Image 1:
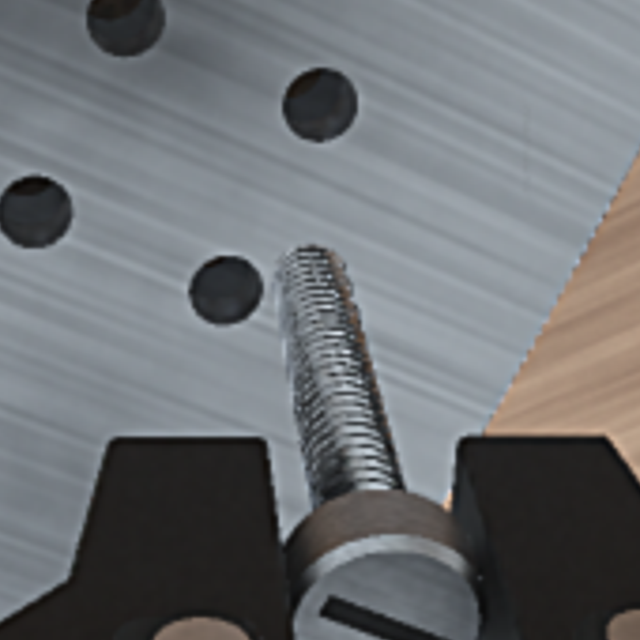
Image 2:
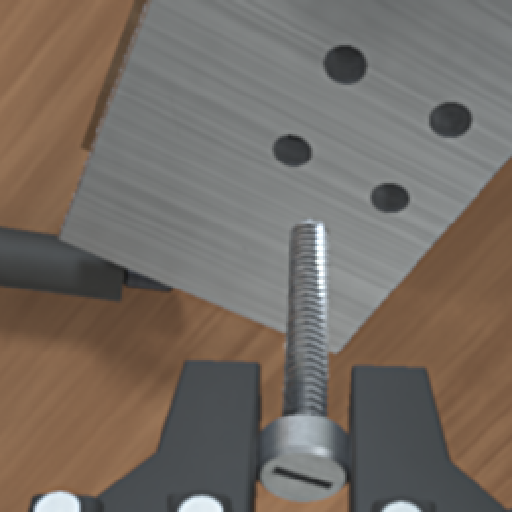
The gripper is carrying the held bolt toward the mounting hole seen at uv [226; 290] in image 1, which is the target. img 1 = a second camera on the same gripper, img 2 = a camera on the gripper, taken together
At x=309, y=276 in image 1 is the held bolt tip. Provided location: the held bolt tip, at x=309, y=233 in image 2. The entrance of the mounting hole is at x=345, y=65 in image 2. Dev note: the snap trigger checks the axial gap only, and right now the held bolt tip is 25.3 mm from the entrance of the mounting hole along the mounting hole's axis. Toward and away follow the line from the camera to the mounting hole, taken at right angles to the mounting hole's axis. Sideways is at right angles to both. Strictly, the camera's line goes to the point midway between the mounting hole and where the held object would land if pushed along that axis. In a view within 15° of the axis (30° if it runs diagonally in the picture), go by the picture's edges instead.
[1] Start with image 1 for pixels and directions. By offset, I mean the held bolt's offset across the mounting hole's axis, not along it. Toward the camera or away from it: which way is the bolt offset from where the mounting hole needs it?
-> Toward
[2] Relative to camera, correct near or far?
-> Far
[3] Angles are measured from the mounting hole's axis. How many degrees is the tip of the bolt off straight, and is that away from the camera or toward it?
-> 2°, toward the camera
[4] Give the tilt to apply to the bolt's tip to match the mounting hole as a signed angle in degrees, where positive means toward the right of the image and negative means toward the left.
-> -7°
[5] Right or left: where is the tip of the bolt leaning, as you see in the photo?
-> right
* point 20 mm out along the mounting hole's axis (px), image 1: x=264, y=379
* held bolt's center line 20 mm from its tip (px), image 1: x=338, y=405
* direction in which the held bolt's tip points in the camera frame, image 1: [-0.02, -0.47, 0.88]
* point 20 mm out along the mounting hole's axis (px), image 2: x=331, y=152
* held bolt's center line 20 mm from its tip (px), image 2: x=307, y=330
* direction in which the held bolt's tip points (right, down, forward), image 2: [0.02, -0.80, 0.60]
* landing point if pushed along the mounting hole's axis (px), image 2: x=328, y=122
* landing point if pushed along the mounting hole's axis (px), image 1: x=253, y=177
